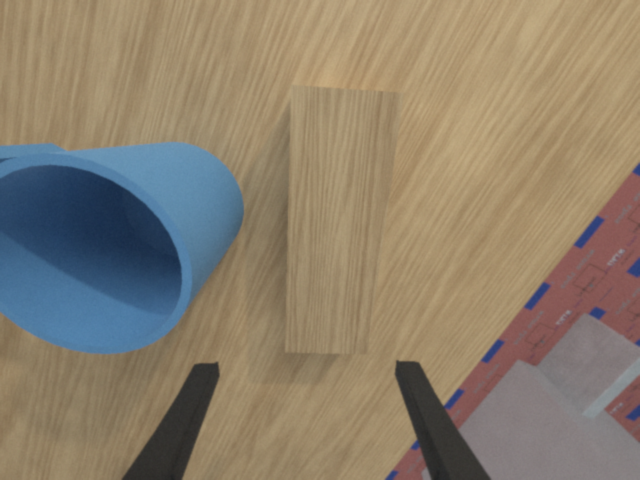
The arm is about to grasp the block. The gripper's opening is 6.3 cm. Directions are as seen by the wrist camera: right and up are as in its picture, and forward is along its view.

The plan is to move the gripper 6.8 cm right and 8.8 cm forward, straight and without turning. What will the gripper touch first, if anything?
The block
